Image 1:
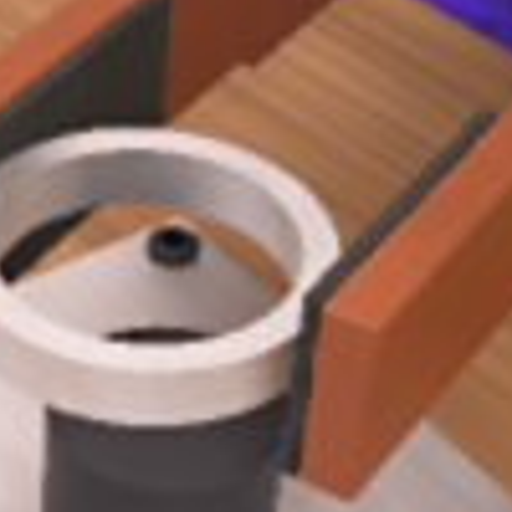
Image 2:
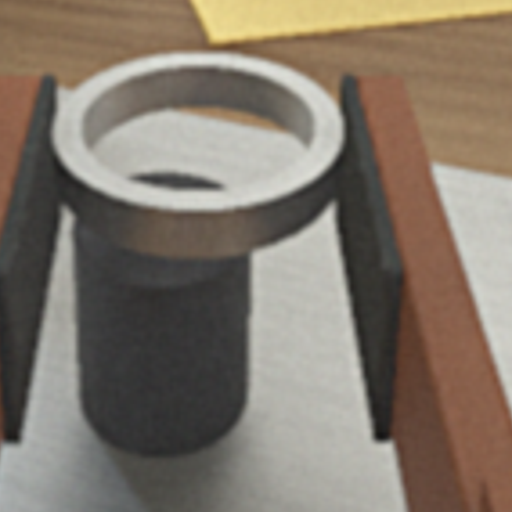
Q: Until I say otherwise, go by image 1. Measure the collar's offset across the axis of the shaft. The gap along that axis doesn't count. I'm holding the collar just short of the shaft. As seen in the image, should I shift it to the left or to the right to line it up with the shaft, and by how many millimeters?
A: To the right, 3.1 mm
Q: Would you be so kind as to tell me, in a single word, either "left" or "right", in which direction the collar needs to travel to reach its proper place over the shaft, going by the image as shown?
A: right
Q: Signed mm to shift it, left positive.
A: -3.1 mm
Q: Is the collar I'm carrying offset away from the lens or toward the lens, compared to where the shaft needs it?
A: It's offset away from the lens.
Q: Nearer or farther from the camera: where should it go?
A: nearer
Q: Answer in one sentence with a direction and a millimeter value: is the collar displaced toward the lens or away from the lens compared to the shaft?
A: It is displaced 3.8 mm away from the lens.
